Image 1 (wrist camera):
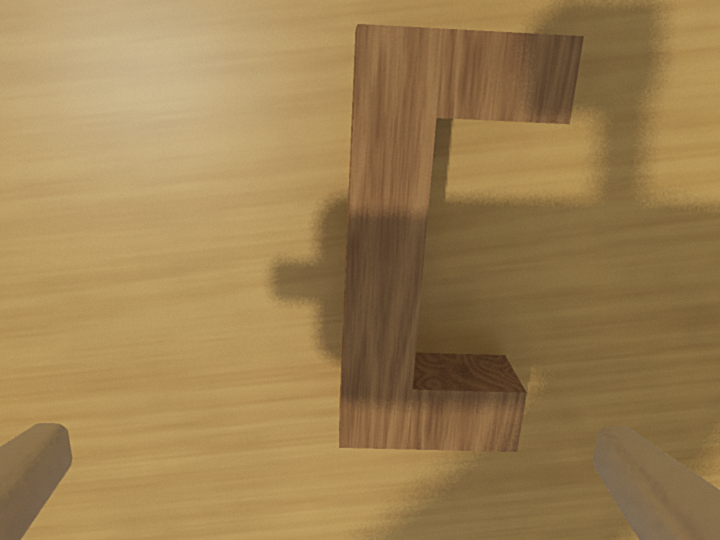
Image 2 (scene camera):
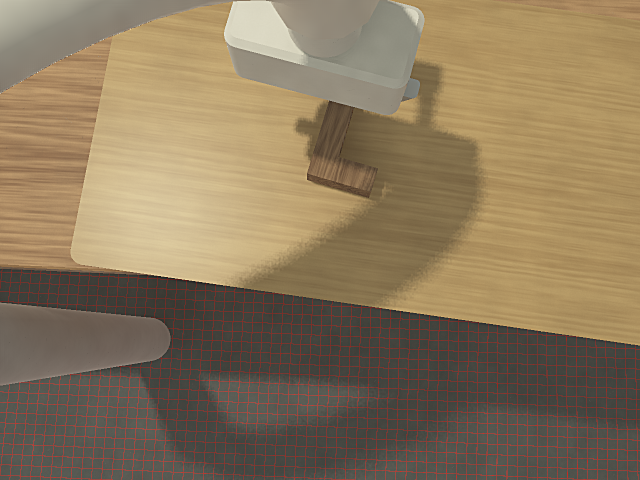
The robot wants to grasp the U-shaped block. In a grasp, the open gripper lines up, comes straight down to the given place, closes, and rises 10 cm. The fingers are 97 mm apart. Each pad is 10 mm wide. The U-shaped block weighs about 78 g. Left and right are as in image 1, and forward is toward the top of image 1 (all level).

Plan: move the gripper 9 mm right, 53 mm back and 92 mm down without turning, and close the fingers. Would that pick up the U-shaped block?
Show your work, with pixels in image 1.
Open fingertips: (231, 414) and (497, 416)
Their height above the table: 11 mm
Way in: a finger hits the U-shaped block at (513, 431).
Answer: No.

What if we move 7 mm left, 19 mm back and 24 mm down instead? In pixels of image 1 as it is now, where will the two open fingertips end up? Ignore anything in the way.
(99, 453) and (514, 454)

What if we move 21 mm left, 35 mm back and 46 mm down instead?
(86, 455) and (437, 456)

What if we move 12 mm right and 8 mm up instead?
(119, 472) and (679, 473)

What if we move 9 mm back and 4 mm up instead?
(69, 498) and (596, 498)
